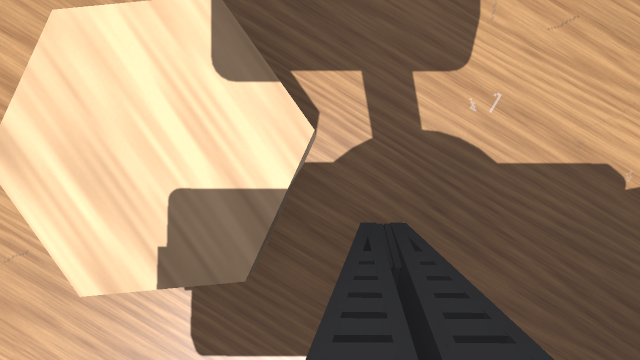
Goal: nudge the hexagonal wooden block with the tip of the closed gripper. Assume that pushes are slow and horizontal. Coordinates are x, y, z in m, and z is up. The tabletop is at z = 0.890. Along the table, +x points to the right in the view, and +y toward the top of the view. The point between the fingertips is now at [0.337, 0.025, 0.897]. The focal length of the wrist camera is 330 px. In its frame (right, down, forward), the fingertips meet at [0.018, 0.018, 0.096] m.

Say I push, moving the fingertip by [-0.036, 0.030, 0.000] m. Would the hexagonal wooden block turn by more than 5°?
Yes.
